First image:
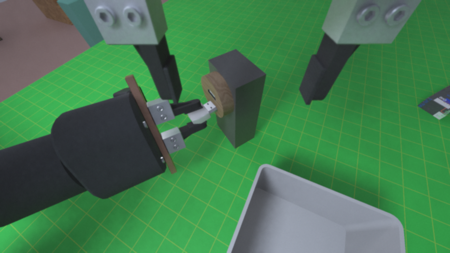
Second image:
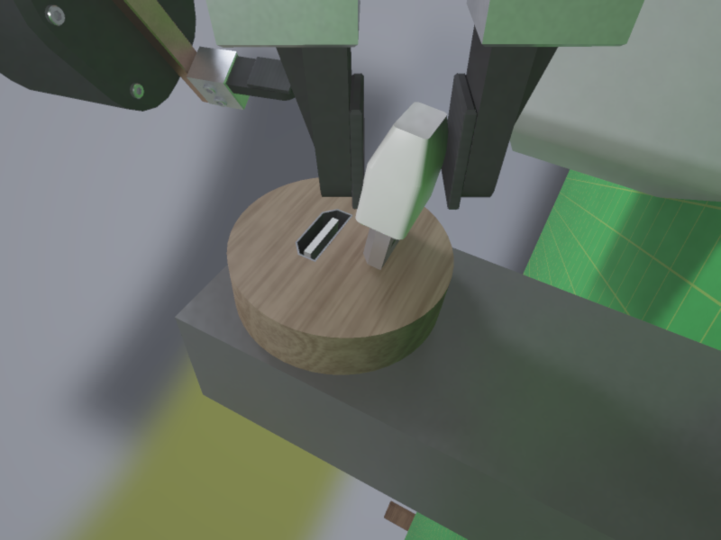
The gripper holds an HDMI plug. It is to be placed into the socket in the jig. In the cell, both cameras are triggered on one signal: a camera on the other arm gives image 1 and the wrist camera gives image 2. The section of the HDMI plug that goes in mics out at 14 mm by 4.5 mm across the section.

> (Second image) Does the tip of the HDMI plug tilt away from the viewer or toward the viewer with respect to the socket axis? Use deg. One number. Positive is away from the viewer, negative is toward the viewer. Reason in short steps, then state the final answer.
If it were straight, the HDMI plug would be seen about 46° from end-on
It's seen about 48° from end-on
Its back end leans 48 - 46 = 2° away from the viewer, so its tip points toward the viewer
Final answer: -2
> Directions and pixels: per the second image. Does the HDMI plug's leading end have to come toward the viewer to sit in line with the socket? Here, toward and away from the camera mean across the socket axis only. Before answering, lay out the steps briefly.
The second image: tip at [383, 244], socket at [322, 232]
The first image: tip at [213, 105], socket at [211, 94]
Let g be the gap along the axis, d the offset away from the second image's camera, and s the offset to the right in the second image
s ≈ 12.1 mm
In the second image it looks -1.9 mm out along the axis: 0.73 g + 0.68 d - 0.06 s = -1.9
In the first image it looks 2.6 mm out along the axis: 0.96 g - 0.26 d + 0.11 s = 2.6
Solving: g = 0.7 mm, d = -2.4 mm
Final answer: No
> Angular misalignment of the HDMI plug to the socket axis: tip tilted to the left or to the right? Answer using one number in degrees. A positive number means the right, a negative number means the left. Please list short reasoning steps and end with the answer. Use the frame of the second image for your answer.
Tip at [383, 244]
20 mm back along its center line: [410, 154]
If it were straight, that would be at [398, 154]
The difference has a component of 12.2 px to the right
At about 6.24 px/mm, that's 12.2 / 6.24 = 2.0 mm
Its back end leans asin(2.0 / 20) = 6° that way, so its tip points to the left
Final answer: -6
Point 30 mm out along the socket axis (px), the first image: [182, 108]
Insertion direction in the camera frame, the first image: [0.85, -0.45, 0.26]
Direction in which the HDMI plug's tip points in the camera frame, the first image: [0.81, -0.54, 0.23]
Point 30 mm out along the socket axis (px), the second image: [325, 82]
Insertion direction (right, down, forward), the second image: [-0.08, 0.68, 0.73]
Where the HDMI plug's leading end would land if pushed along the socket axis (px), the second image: [383, 246]
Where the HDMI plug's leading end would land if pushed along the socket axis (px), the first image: [214, 104]
